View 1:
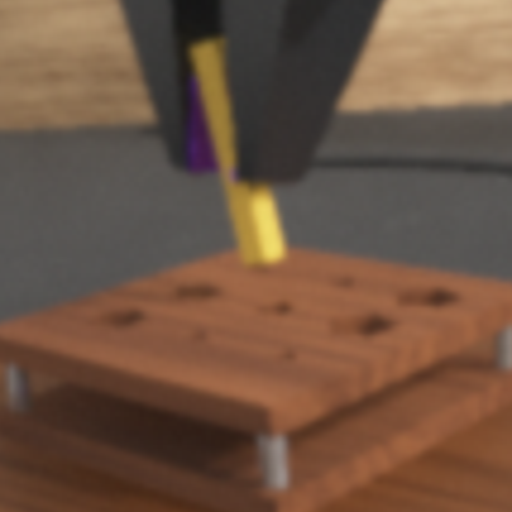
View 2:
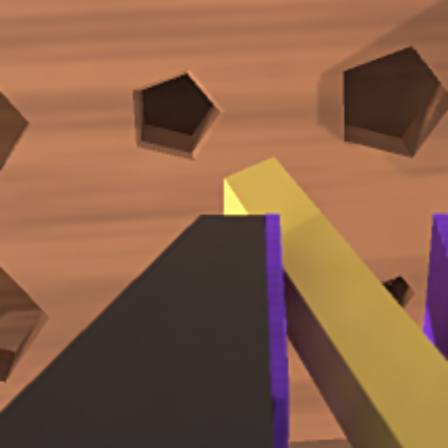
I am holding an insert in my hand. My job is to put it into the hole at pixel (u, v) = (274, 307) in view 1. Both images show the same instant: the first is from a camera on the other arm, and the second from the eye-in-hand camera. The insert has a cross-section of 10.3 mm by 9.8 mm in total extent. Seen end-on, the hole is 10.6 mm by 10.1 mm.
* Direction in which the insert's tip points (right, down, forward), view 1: [0.22, 0.93, 0.30]
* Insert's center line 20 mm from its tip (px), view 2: (317, 279)
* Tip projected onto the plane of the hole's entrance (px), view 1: (266, 294)
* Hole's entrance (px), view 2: (175, 116)
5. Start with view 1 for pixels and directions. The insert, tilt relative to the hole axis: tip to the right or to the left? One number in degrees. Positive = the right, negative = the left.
9
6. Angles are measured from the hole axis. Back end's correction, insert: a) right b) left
a
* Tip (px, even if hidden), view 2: (258, 197)
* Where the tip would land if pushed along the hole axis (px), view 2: (254, 169)
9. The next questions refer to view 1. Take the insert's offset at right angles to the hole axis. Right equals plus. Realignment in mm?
1.7 mm
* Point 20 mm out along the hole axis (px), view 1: (268, 226)
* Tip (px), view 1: (263, 261)
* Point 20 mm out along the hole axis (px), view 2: (171, 181)
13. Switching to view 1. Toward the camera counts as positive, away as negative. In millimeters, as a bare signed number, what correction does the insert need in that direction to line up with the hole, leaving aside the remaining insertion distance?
12.1
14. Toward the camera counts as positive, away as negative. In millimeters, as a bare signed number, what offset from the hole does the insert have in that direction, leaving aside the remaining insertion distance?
-12.1
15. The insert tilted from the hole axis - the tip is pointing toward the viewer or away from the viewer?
Toward
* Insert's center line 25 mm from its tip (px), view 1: (239, 161)
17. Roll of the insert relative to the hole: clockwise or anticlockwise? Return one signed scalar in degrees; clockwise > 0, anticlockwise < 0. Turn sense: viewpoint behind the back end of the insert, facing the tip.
2
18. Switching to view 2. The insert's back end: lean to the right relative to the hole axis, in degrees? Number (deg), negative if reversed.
13
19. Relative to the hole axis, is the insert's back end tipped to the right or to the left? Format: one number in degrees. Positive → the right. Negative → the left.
13
